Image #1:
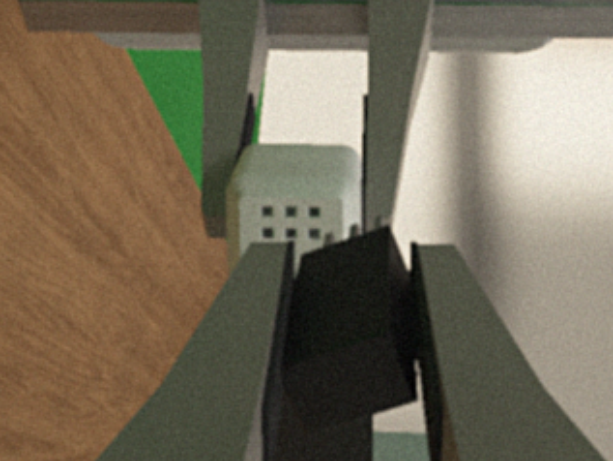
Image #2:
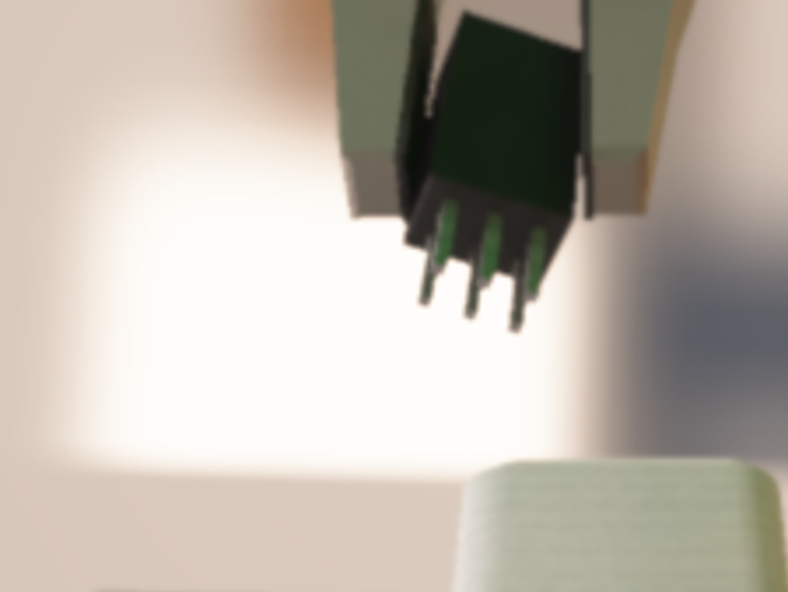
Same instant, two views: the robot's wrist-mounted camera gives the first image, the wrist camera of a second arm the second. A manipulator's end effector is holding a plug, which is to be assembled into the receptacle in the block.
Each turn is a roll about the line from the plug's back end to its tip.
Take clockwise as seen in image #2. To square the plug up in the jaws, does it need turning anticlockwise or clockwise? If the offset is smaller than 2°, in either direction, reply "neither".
anticlockwise
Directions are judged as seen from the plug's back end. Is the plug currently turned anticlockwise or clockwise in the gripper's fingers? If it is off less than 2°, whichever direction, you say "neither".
anticlockwise
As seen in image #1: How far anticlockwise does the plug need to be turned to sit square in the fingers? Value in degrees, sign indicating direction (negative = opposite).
-22
